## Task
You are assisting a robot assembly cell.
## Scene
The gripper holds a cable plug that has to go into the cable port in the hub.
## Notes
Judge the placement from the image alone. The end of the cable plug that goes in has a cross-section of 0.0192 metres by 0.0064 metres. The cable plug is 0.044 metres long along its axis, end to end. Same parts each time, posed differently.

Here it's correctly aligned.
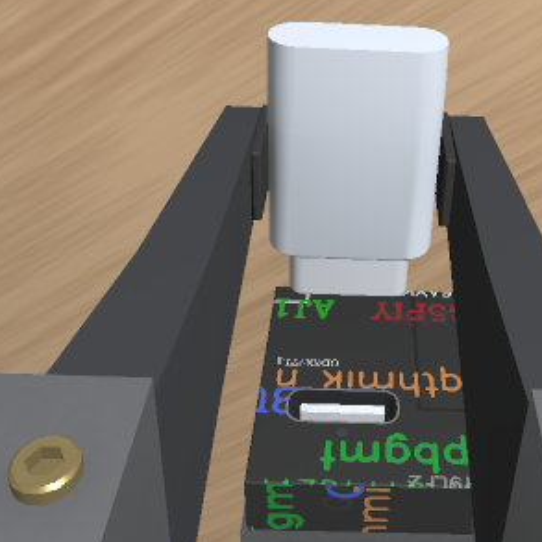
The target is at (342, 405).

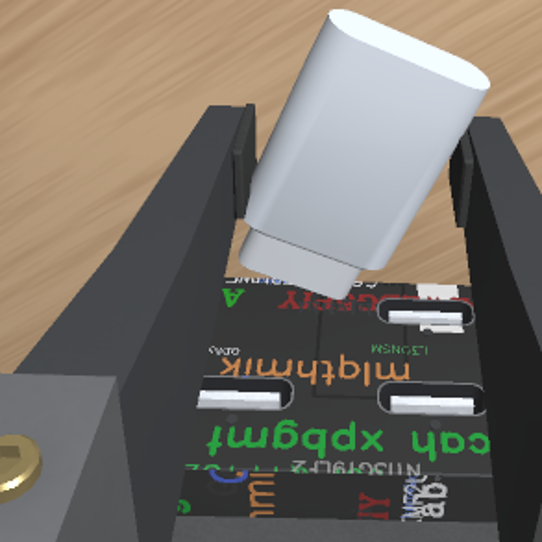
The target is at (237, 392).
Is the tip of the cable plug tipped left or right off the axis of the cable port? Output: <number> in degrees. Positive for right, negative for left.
-22
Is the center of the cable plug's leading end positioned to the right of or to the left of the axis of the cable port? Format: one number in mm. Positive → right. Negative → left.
10.0
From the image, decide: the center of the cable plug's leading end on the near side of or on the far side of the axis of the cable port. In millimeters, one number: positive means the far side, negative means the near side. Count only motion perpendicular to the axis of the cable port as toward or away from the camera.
-3.4
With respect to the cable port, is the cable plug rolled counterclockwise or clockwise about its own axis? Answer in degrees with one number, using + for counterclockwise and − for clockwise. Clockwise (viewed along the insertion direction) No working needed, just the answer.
0
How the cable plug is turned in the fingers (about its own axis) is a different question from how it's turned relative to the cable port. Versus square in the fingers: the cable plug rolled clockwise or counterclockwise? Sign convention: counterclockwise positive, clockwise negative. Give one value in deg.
0
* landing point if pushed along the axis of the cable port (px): (293, 402)
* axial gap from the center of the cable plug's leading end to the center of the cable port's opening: 30.1 mm

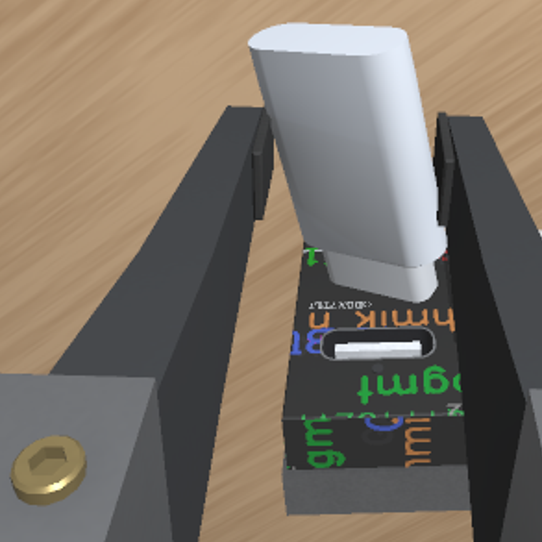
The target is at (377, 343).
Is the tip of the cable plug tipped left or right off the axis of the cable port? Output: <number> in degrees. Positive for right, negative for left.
9
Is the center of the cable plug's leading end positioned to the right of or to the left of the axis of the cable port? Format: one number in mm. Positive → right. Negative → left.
1.3
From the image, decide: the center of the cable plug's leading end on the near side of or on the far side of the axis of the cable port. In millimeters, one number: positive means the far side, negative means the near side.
-3.5
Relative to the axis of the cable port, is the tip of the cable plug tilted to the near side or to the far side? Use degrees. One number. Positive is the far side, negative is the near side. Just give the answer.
0
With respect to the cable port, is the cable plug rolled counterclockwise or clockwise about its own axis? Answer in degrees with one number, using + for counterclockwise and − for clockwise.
-30
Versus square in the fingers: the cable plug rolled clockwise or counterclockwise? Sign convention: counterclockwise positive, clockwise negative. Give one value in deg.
-30
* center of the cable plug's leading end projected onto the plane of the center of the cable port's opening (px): (385, 357)
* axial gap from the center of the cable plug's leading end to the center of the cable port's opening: 17.0 mm

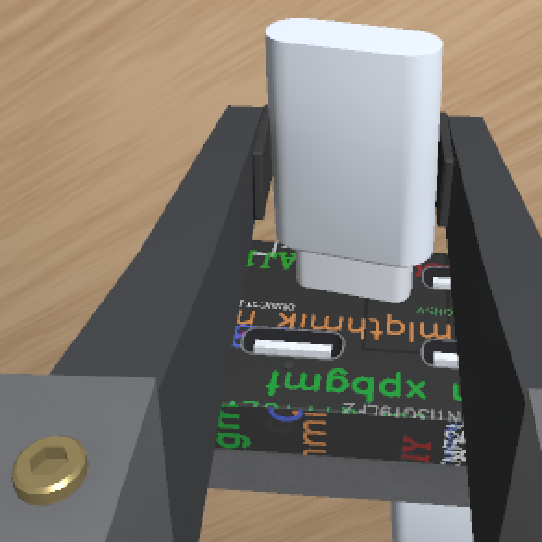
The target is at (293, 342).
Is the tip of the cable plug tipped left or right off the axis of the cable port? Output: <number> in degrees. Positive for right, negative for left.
2
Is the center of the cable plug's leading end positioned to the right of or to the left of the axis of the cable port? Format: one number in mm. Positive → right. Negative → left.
10.7
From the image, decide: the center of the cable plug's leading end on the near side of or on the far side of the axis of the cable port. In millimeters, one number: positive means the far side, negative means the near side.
-17.2
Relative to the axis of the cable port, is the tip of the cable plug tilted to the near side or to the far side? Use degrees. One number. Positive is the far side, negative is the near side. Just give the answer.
0
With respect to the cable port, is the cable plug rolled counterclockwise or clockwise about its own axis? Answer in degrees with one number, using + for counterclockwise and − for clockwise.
-11
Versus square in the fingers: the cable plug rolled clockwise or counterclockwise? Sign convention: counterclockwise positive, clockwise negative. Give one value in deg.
-14
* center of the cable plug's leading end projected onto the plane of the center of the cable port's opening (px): (347, 410)
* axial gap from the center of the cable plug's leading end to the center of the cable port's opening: 29.9 mm

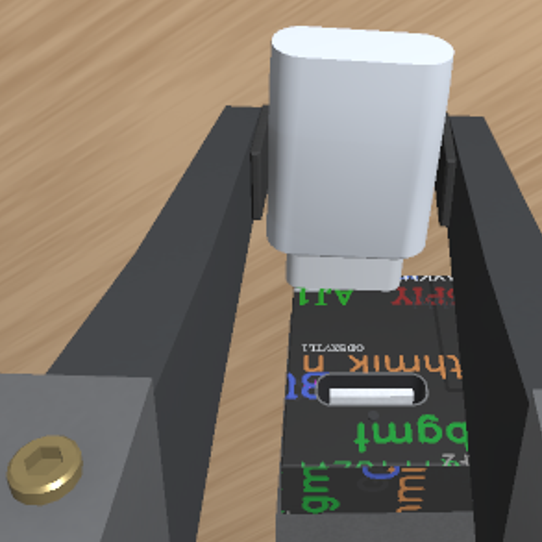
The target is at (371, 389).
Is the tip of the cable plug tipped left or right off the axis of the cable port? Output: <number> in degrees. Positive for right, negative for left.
-2
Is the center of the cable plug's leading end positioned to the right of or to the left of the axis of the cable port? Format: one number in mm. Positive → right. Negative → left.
-6.1
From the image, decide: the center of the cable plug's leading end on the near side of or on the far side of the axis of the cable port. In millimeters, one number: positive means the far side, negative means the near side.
-0.3
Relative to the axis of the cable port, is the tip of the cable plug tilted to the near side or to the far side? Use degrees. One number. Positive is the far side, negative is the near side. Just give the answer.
5
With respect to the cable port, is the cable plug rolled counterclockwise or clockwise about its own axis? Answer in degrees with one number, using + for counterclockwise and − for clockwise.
0
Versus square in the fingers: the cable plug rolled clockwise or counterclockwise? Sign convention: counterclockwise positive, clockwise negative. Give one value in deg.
2
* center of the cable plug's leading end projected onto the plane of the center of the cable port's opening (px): (338, 388)
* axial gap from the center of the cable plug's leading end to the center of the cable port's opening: 26.2 mm

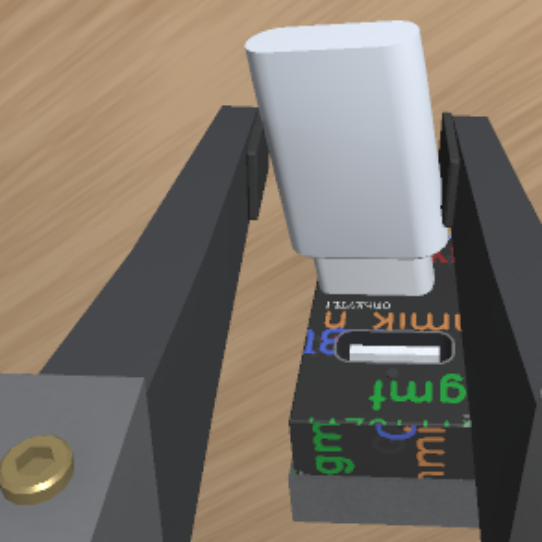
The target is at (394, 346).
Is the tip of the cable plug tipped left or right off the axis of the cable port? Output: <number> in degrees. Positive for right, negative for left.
7
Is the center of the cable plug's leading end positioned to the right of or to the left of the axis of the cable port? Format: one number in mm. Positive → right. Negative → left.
-2.6
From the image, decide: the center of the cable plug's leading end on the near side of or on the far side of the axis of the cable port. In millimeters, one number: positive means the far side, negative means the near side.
1.5
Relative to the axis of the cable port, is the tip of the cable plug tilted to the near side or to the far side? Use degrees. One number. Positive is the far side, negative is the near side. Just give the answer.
-1
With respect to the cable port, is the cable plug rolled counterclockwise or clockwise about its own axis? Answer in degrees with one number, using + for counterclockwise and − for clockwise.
-9
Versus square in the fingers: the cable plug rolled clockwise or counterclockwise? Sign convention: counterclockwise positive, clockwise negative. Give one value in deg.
-13
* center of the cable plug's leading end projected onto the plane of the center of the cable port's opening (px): (379, 340)
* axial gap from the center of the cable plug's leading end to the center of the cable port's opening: 12.7 mm

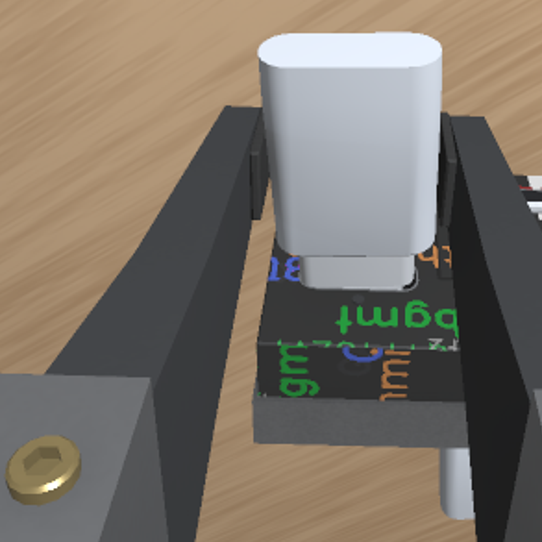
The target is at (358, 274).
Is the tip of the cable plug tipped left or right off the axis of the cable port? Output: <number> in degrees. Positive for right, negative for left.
3
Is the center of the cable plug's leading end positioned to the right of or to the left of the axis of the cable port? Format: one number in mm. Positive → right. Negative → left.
-0.3
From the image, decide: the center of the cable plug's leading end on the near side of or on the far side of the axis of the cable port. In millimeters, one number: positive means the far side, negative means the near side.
-2.0
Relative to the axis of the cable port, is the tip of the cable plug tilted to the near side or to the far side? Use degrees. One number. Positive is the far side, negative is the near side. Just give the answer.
5
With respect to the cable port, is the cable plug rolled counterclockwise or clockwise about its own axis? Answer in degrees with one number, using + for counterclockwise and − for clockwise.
0
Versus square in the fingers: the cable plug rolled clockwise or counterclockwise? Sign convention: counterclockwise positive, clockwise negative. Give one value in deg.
0
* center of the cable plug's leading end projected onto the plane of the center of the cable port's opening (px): (356, 282)
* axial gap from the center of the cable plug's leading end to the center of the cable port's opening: 2.1 mm

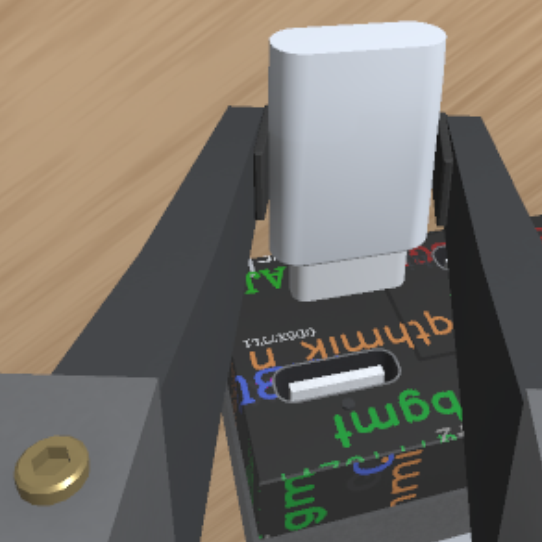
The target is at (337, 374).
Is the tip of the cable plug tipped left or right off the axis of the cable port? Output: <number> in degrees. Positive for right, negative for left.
0
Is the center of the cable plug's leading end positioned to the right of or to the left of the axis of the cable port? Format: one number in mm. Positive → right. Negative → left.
0.8
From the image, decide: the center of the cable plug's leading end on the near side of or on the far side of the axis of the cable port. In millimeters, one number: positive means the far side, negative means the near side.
10.9
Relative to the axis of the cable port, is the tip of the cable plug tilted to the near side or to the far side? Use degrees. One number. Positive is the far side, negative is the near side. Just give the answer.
0
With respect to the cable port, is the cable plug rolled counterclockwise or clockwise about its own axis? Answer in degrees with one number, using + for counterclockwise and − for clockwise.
-1
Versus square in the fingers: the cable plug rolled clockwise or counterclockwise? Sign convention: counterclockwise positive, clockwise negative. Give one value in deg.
17
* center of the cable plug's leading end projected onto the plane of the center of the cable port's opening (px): (344, 326)
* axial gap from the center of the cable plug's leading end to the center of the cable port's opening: 9.6 mm
